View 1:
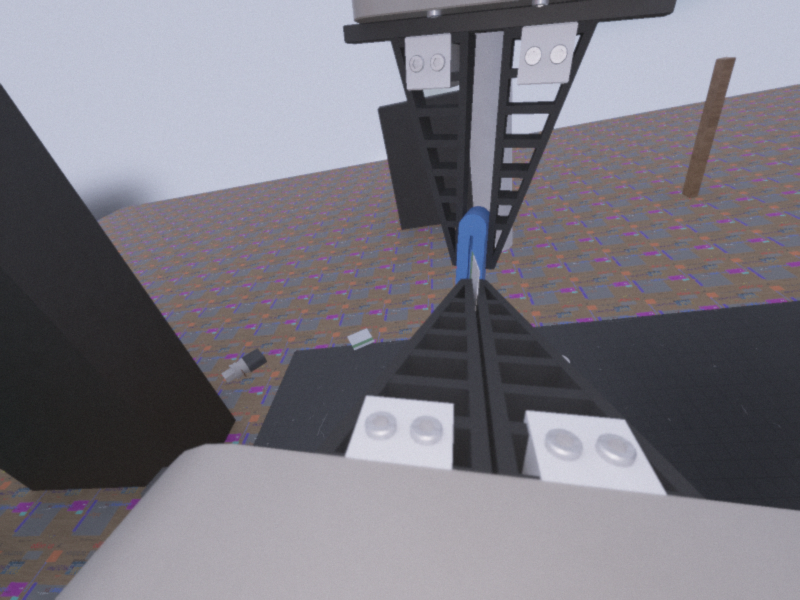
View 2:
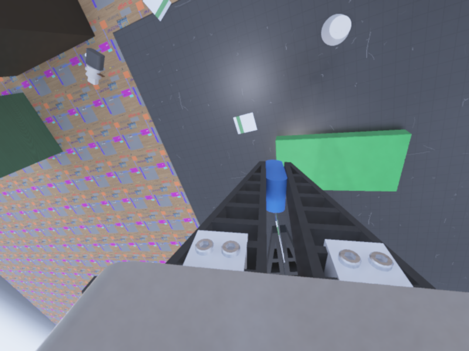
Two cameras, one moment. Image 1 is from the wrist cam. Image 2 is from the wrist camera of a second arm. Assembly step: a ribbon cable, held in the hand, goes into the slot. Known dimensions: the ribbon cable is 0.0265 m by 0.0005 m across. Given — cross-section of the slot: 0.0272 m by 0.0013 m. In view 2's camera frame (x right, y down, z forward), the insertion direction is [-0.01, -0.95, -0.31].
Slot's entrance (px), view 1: (469, 265)
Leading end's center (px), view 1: (469, 279)
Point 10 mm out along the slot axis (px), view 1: (465, 273)
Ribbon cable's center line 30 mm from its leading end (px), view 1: (475, 306)
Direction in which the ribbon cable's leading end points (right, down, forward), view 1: [0.10, -0.37, 0.92]
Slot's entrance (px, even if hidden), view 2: (273, 196)
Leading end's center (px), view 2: (275, 212)
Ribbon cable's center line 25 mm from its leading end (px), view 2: (281, 244)
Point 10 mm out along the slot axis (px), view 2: (272, 209)
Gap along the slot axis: 13.0 mm
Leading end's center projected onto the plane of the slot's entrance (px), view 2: (276, 195)
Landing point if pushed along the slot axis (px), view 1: (473, 269)
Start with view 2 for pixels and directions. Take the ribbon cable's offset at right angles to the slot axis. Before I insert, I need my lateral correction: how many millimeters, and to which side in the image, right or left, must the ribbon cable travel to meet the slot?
2.0 mm, left
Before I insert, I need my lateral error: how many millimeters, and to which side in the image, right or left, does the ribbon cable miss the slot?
2.0 mm, right
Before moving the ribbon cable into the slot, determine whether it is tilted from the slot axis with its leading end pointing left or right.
Left
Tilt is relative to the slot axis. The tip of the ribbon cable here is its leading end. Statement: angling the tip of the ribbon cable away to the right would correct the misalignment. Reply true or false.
true
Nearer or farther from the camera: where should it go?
nearer
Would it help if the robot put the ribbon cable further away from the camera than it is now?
No
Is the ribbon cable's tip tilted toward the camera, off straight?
No.
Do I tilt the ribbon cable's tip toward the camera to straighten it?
Yes.
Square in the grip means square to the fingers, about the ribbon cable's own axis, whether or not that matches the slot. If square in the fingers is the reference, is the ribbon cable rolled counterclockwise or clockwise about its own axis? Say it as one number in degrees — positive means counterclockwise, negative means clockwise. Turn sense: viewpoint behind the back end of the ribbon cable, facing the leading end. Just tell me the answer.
-0.2
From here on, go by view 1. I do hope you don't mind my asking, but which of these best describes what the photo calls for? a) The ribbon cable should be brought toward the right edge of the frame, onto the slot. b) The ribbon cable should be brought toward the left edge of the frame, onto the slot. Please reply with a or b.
b
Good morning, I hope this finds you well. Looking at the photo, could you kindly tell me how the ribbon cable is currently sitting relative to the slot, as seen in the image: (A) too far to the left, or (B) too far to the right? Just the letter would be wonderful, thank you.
B
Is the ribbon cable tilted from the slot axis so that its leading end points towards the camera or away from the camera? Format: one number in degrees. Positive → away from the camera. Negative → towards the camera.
8.0
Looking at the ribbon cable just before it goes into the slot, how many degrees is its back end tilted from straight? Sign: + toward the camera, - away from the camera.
+8.0°
